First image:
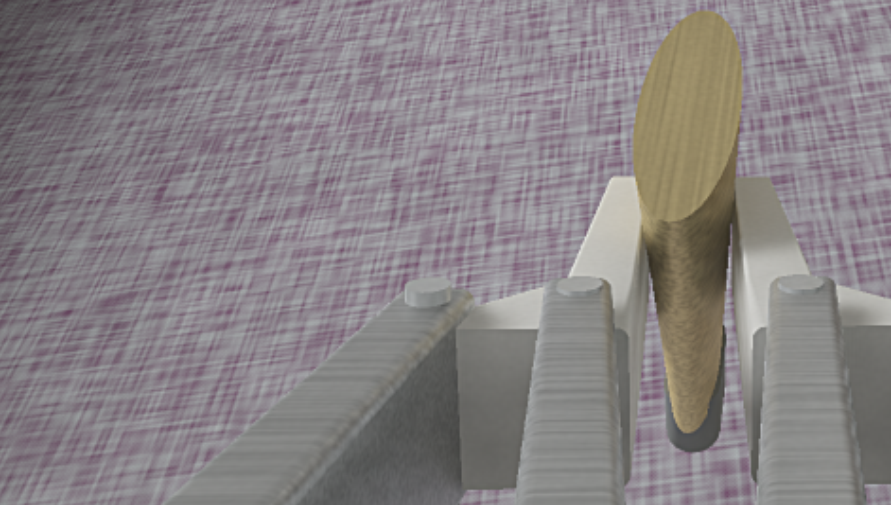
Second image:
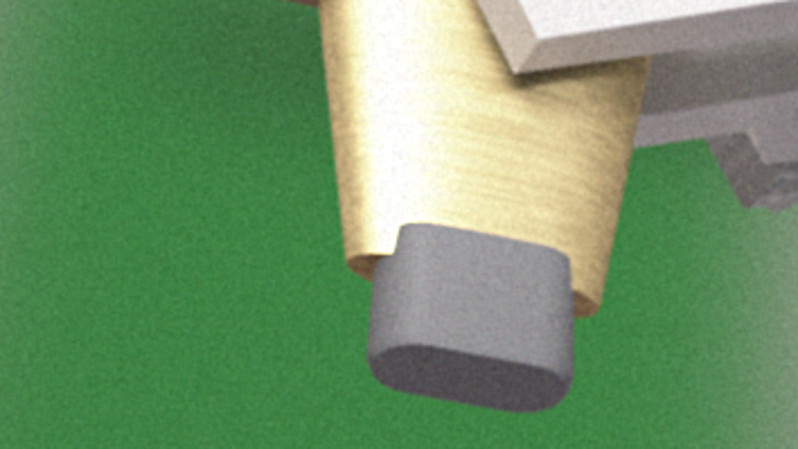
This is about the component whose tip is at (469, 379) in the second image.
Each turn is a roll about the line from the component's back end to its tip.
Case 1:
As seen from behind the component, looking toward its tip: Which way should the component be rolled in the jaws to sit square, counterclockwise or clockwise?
counterclockwise
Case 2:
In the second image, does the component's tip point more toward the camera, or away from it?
toward
